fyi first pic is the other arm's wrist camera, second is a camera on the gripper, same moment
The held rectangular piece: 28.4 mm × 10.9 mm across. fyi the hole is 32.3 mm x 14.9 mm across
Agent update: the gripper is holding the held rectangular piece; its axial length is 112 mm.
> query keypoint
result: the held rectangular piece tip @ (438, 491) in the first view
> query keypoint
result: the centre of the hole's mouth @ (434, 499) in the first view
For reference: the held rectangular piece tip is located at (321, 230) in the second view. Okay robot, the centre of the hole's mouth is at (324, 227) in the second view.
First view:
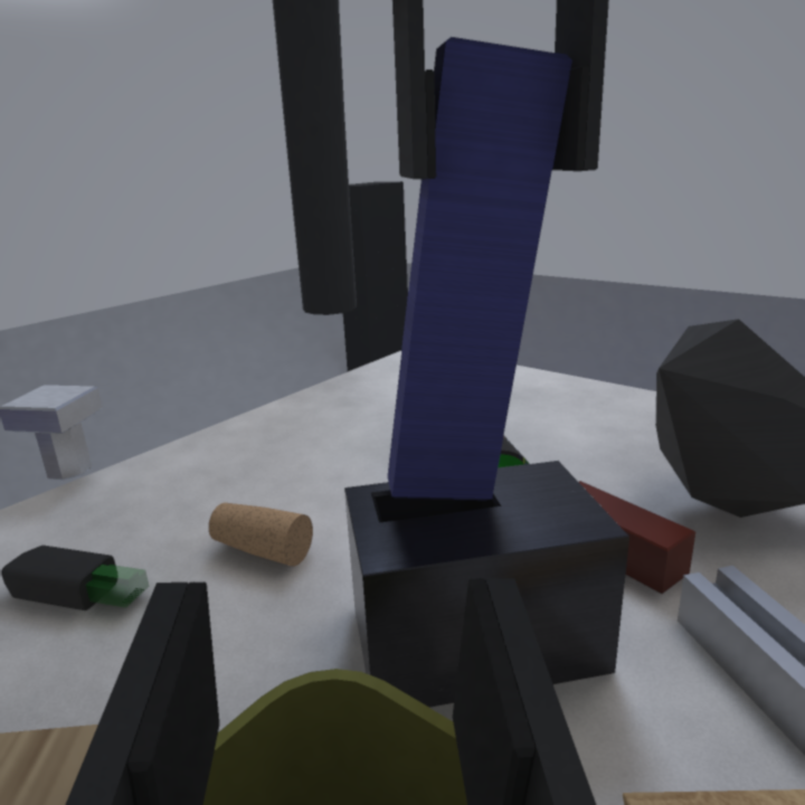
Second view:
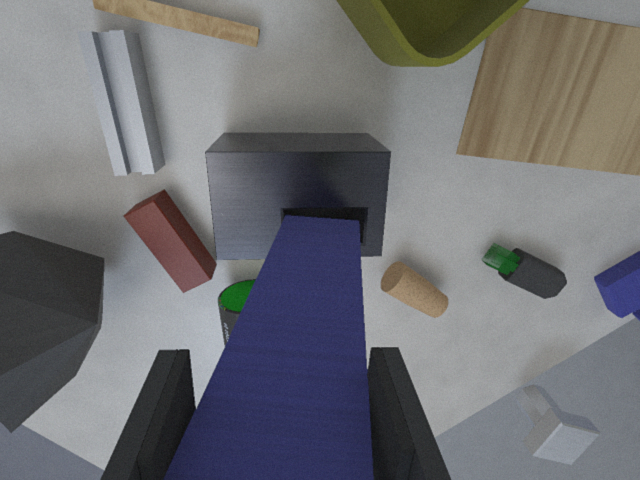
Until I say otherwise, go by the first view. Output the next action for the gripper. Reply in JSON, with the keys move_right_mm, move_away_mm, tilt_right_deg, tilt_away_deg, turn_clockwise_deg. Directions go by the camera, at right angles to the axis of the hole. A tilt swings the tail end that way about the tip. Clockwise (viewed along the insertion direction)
{"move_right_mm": -1.2, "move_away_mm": -0.4, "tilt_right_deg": -9, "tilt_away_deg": -1, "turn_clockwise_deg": -2}
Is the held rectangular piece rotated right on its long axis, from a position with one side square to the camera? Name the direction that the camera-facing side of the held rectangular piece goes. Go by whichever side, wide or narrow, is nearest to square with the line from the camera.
Yes
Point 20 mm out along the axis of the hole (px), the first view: (432, 435)
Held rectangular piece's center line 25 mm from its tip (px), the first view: (450, 410)
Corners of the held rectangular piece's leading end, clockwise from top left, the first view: (391, 483), (478, 485), (486, 500), (395, 498)
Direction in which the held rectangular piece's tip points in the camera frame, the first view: [-0.11, 0.93, 0.35]
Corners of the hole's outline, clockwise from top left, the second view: (283, 210), (365, 209), (363, 243), (284, 245)
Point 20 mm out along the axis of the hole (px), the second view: (329, 249)
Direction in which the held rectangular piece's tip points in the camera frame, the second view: [0.07, -0.40, 0.92]
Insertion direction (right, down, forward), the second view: [-0.08, -0.41, 0.91]
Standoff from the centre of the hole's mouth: 2 mm
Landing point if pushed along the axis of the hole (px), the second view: (321, 227)
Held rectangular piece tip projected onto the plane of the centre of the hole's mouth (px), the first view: (438, 498)
